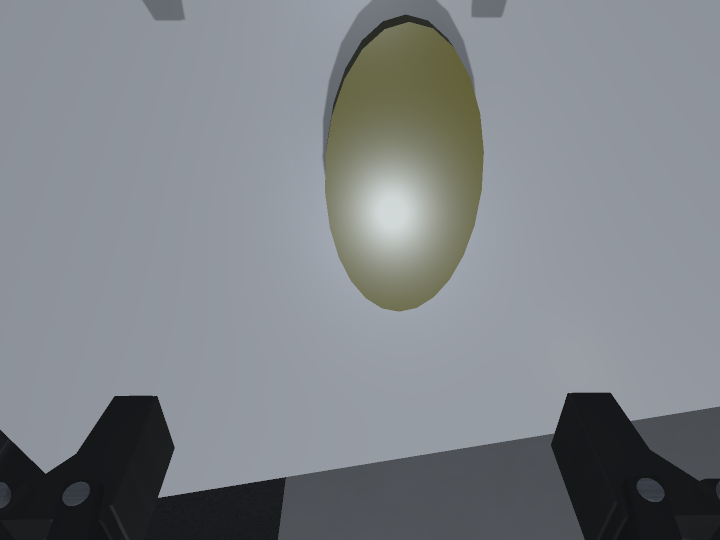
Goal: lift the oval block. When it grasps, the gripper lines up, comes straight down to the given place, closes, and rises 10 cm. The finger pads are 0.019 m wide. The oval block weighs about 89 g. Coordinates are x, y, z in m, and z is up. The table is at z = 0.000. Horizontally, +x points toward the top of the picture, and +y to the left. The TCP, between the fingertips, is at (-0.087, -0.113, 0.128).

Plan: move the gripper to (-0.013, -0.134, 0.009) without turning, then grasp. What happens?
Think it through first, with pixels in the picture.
Open fingertips: (286, 3) and (555, 1)
Their height above the table: 0.009 m
Way in: clear.
The fingers overlap it by 0.006 m from their tips.
They only catch its edge, so the first finger pushes it aside.
Answer: A finger catches its edge, and pushes it aside.

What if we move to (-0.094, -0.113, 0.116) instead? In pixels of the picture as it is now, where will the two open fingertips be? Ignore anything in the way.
(185, 404) and (536, 402)

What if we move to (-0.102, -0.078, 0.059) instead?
(138, 295) and (394, 293)

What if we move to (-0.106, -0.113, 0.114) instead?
(196, 427) and (528, 424)

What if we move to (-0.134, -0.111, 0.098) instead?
(217, 442) and (493, 440)
